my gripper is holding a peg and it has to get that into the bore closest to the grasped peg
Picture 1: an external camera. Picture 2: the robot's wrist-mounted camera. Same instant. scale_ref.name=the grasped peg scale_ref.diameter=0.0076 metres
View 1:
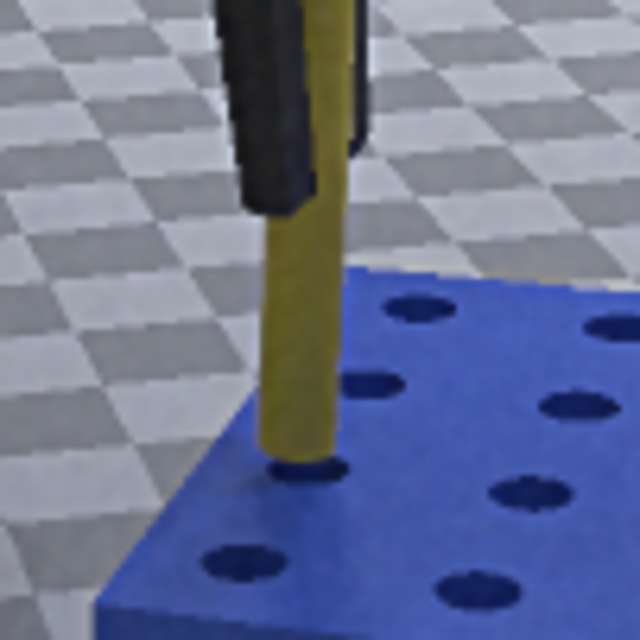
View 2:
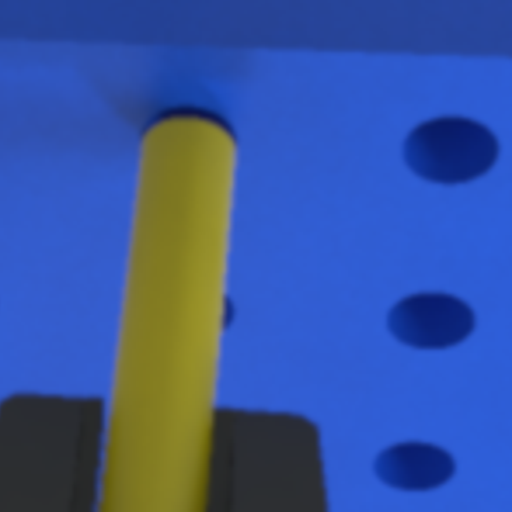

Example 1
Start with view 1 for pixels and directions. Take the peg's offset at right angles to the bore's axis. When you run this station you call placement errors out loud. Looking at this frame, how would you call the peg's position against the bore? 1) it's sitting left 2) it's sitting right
1
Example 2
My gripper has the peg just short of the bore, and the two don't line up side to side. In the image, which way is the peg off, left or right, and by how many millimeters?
Left, 1.1 mm
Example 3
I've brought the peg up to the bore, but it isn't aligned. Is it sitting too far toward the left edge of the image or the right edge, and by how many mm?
The left edge, 1.1 mm
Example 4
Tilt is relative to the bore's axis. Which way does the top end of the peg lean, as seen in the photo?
Right
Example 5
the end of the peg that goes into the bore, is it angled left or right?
left
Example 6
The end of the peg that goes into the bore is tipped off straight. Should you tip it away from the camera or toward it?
toward
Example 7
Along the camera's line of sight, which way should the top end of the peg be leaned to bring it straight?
Away from the camera
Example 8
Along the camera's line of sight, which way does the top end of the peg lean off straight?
Toward the camera
